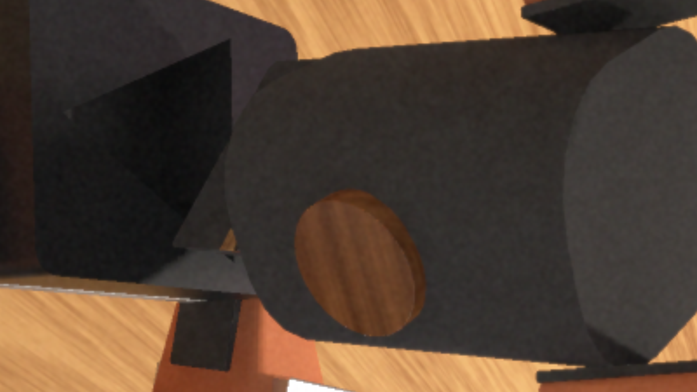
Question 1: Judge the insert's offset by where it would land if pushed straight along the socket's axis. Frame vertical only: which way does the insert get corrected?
Toward the top

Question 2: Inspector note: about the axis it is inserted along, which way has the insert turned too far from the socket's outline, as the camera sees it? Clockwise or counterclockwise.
counterclockwise

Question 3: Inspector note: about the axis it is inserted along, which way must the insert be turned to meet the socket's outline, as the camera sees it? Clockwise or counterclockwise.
clockwise

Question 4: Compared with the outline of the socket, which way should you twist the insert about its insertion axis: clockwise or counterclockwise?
Twist it clockwise.

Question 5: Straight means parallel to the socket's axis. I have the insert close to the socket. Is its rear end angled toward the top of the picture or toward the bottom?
Bottom

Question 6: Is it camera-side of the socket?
No.
